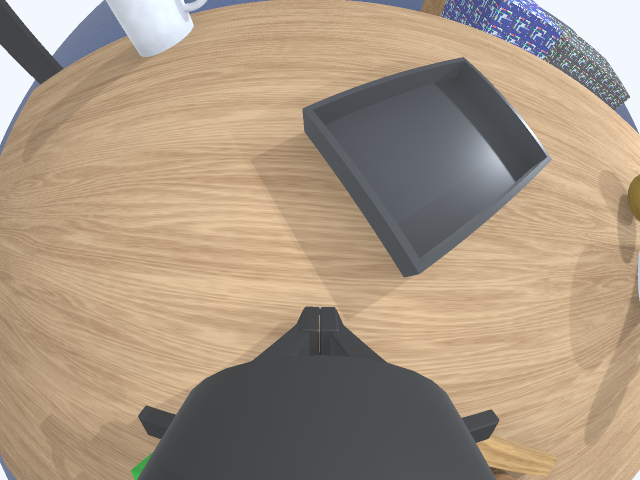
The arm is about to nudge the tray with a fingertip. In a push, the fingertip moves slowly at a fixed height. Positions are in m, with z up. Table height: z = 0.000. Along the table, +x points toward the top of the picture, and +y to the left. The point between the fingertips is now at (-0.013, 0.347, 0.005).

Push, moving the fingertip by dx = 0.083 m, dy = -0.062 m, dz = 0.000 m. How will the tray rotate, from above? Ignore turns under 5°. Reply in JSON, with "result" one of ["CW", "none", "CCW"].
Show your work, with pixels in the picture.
The push goes from (319, 327) to (427, 174).
In the picture, it goes mostly up.
The center of mass is at (444, 142).
The push's line passes through the center of mass.
Pushing up, through the center of mass, slides it with almost no turn.
Answer: {"result": "none"}
